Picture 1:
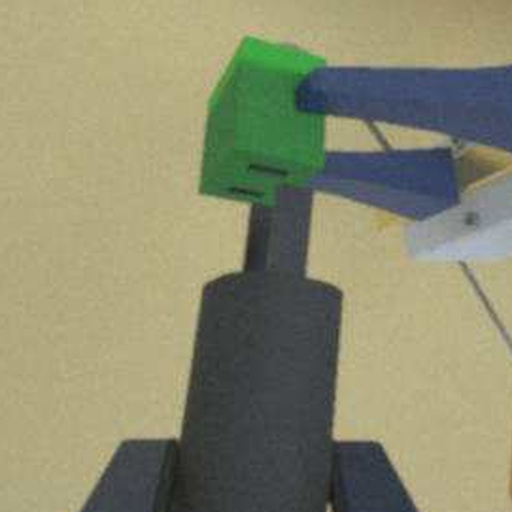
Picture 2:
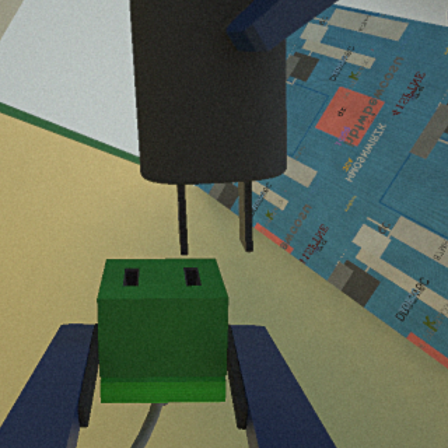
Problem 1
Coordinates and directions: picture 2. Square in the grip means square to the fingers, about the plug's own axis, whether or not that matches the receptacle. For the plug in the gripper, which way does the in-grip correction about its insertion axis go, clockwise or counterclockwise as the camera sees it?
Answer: counterclockwise

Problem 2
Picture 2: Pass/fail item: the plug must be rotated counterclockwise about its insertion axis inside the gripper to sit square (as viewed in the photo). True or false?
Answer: True

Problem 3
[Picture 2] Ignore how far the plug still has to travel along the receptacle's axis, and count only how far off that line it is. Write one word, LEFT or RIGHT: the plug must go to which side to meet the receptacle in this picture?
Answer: LEFT

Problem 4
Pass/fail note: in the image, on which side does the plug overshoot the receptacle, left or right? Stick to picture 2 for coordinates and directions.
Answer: Right

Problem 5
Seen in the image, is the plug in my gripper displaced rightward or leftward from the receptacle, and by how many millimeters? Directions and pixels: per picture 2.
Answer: Rightward, 11 mm

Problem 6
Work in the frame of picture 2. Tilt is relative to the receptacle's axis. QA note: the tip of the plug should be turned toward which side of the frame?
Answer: Left

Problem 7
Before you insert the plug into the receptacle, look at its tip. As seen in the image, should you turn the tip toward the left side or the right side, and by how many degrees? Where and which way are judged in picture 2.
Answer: The left side, 3 degrees

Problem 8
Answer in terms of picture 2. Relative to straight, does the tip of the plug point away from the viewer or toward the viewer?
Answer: toward
